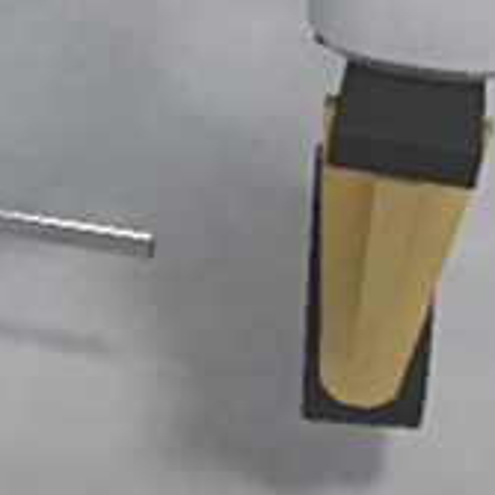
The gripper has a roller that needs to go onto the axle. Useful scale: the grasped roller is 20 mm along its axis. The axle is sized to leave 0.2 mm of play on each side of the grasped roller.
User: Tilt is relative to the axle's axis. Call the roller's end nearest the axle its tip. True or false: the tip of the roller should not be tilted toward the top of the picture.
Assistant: False
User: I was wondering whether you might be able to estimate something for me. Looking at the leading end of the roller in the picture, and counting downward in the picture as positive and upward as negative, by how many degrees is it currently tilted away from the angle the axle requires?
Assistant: +6°
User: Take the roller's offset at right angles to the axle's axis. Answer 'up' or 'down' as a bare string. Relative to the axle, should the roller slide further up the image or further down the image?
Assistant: up
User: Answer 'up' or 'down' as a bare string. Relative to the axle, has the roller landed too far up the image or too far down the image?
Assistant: down
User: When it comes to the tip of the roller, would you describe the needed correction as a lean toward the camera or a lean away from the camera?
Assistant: Away
